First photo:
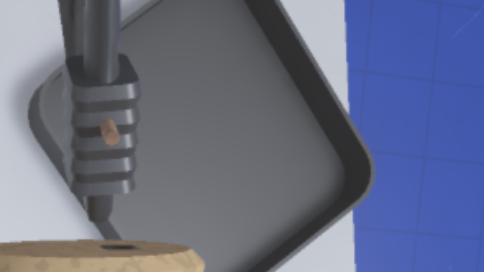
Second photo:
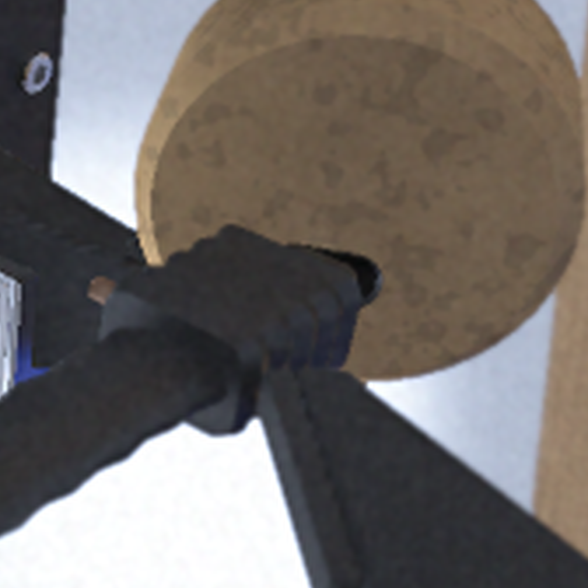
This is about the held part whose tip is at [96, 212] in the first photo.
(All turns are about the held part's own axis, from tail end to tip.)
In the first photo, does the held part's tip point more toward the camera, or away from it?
away

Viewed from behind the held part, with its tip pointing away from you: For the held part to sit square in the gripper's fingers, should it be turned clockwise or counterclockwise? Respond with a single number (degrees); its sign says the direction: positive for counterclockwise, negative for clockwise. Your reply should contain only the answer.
3

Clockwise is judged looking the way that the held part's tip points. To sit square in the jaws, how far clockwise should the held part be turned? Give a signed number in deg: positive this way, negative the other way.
-3

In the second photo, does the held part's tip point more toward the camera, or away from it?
away

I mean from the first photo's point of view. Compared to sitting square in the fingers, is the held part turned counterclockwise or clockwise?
clockwise
